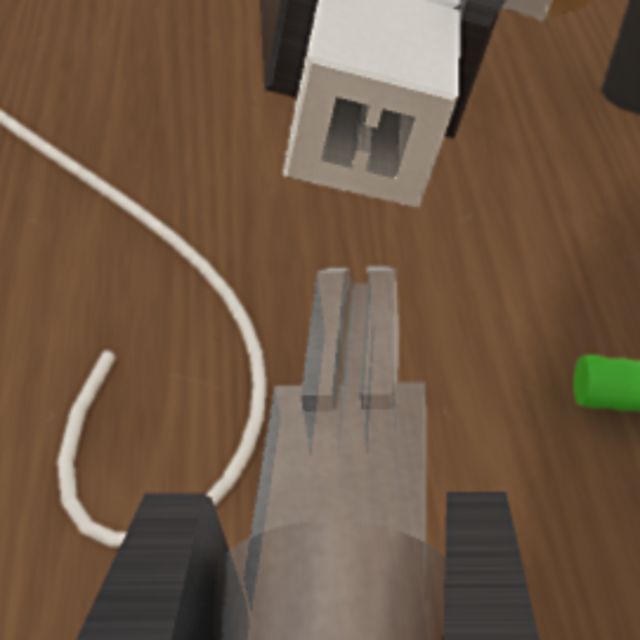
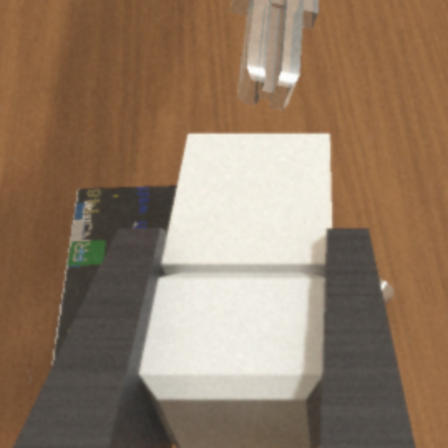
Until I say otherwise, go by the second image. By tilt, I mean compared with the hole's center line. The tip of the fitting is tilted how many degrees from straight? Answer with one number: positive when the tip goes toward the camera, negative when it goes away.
-7.8°
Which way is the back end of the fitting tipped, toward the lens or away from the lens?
Toward the lens
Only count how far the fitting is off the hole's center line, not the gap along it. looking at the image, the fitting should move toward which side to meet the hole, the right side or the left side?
the right side
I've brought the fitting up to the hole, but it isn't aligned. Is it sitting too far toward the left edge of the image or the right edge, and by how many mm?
The left edge, 0.8 mm
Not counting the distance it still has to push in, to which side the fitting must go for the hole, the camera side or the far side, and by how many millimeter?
To the camera side, 4.2 mm.
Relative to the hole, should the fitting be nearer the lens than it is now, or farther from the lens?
Nearer
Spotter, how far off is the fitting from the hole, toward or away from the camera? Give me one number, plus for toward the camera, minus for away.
-4.2 mm
